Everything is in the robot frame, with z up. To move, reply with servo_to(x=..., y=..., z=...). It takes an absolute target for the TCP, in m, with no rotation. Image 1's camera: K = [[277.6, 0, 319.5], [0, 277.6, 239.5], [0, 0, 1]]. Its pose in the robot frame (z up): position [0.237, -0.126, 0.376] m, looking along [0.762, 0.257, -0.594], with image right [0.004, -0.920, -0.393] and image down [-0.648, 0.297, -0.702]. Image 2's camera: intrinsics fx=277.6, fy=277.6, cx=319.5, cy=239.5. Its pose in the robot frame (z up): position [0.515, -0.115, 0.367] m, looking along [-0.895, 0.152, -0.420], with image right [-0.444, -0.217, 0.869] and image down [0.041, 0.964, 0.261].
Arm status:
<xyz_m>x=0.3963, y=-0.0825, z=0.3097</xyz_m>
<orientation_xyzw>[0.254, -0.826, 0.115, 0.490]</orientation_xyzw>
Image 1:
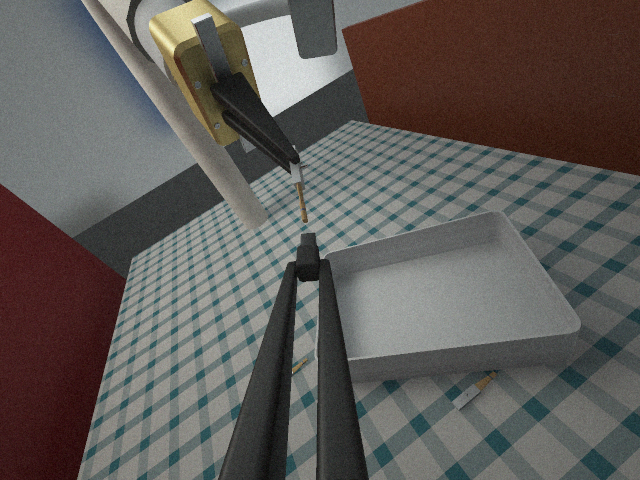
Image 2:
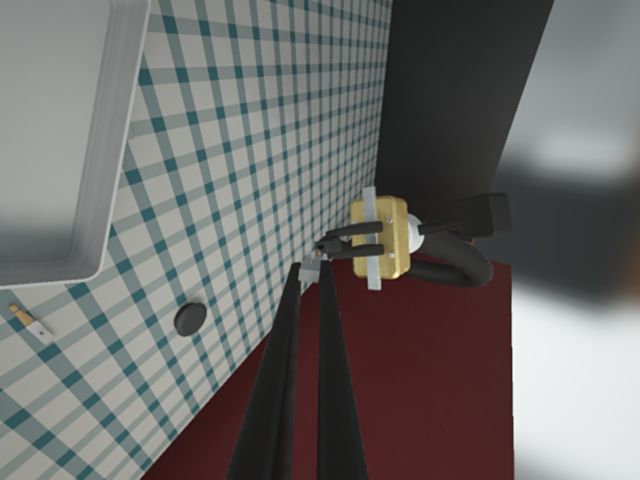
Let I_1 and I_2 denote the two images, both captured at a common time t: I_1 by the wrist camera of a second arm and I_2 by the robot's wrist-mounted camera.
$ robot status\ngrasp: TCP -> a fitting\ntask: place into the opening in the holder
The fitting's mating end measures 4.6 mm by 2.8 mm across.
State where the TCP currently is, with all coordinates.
x=0.3963, y=-0.0825, z=0.3097
